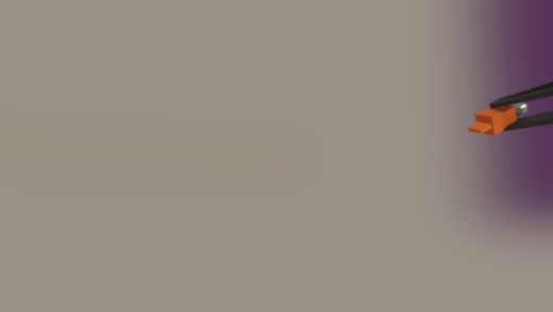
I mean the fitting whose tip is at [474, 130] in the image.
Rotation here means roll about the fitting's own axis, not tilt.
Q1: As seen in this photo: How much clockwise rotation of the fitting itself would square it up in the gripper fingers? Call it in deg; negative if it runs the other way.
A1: -20
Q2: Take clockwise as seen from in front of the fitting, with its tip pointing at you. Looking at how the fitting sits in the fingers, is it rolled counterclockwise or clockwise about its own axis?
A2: Clockwise
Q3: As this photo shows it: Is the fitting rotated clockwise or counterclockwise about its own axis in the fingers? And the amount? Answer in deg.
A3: Clockwise, 20°
